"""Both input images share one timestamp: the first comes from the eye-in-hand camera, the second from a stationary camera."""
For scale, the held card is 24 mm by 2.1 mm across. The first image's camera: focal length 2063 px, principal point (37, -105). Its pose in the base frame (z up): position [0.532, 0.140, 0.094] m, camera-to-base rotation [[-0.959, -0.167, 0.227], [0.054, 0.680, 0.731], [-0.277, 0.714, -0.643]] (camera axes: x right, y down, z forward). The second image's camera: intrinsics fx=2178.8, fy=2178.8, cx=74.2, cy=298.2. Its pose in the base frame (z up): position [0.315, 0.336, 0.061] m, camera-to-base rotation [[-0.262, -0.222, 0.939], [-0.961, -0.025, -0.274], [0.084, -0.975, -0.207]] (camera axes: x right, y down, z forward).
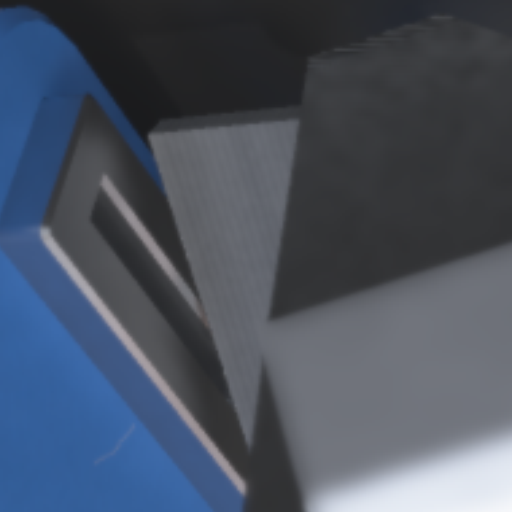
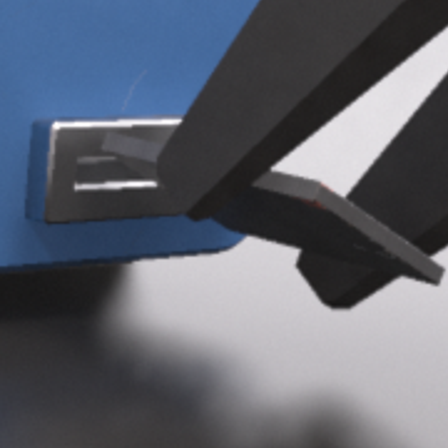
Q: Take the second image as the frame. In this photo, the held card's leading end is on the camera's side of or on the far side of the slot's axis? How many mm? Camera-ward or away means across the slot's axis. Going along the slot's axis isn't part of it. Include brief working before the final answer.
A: The second image: leading end at (170, 182), slot at (159, 169)
The first image: leading end at (205, 291), slot at (184, 313)
Let g be the gap along the axis, d the offset away from the second image's camera, and s the offset downward in the second image
s ≈ 1.2 mm
In the second image it looks 1.5 mm out along the axis: 0.7 g + 0.71 d = 1.5
In the first image it looks 1.4 mm out along the axis: 0.88 g - 0.33 d + 0.36 s = 1.4
Solving: g = 1.4 mm, d = 0.8 mm
Answer: 0.8 mm to the far side
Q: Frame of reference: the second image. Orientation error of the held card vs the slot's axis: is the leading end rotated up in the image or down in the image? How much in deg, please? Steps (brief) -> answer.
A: Leading end at (170, 182)
30 mm back along its center line: (368, 232)
If it were straight, that would be at (368, 232)
The difference has a component of 0.0 px up in the image
At about 9.62 px/mm, that's 0.0 / 9.62 = 0.0 mm
Its back end leans asin(0.0 / 30) = 0° that way
Answer: 0°
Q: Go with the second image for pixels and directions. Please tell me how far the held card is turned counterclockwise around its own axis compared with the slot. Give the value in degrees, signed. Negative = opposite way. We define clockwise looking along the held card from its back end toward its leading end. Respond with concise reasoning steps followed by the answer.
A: Across its leading end, its midline runs from (166, 191) to (173, 174)
Matched to the slot, that would run from (169, 191) to (170, 173)
So it's rolled about 26° clockwise
Answer: -26
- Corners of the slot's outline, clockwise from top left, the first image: (105, 182), (264, 397), (256, 432), (94, 218)
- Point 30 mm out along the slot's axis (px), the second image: (356, 217)
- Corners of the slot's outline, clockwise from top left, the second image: (80, 161), (236, 154), (234, 177), (77, 185)
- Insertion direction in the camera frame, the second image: [-0.66, -0.21, 0.73]
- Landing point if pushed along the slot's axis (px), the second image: (161, 180)
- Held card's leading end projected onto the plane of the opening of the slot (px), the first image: (186, 292)
